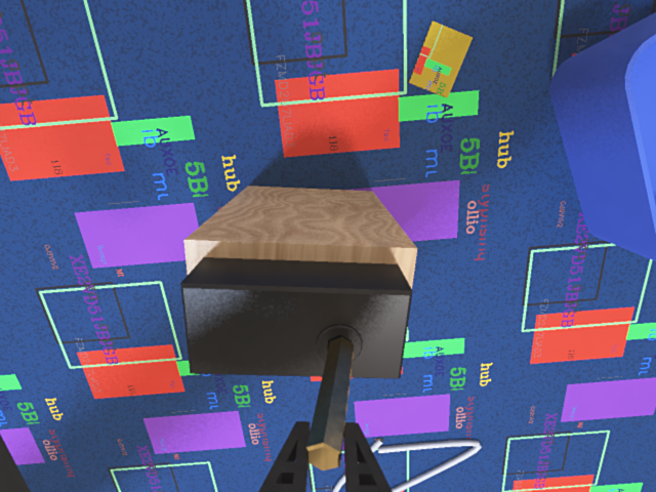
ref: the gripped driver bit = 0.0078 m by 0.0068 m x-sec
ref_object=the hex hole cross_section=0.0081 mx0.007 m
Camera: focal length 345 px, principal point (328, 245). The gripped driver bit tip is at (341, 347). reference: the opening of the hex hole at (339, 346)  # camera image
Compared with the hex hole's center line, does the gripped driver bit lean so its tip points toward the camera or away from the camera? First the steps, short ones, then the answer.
If it were straight, the gripped driver bit would be seen about 36° from end-on
It's seen about 39° from end-on
Its back end leans 39 - 36 = 3° away from the camera, so its tip points toward the camera
=> toward
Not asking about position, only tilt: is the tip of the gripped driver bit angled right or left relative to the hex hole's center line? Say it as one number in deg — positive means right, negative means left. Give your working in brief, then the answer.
Tip at (341, 347)
30 mm back along its center line: (326, 439)
If it were straight, that would be at (350, 436)
The difference has a component of 24.4 px left
At about 4.86 px/mm, that's 24.4 / 4.86 = 5.0 mm
Its back end leans asin(5.0 / 30) = 10° that way, so its tip points right
=> 10
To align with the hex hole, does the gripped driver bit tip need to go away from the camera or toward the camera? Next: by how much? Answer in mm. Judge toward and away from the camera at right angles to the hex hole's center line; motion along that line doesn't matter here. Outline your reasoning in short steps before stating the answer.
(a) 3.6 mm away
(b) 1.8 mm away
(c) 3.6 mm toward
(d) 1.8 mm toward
Tip at (341, 347), hex hole at (339, 346)
Gap along the axis ≈ 3.0 mm
Pushed straight in, it lands at (341, 340)
Its miss has a component of 5.3 px toward the camera
Scale that way ≈ 2.87 px/mm
Offset = 5.3 / 2.87 = 1.8 mm
=> b
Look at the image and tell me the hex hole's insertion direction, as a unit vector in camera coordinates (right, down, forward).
[-0.02, -0.33, 0.94]
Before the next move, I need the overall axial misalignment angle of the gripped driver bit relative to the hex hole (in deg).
10°
